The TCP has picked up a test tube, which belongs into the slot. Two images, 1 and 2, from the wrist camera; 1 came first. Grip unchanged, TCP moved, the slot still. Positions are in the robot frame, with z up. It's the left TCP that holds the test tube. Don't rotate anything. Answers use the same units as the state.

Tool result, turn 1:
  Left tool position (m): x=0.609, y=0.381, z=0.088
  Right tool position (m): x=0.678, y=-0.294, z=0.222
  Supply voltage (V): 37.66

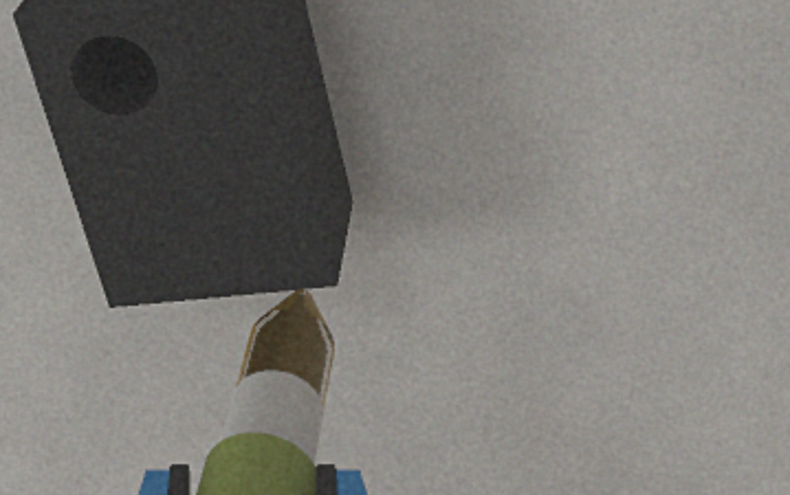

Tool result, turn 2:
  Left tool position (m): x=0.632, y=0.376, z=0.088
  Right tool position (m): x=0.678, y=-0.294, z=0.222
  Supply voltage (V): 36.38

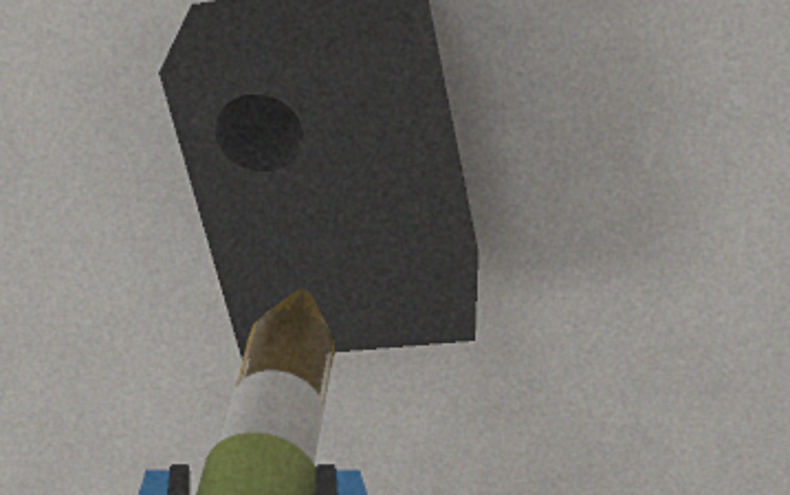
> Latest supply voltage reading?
36.38 V
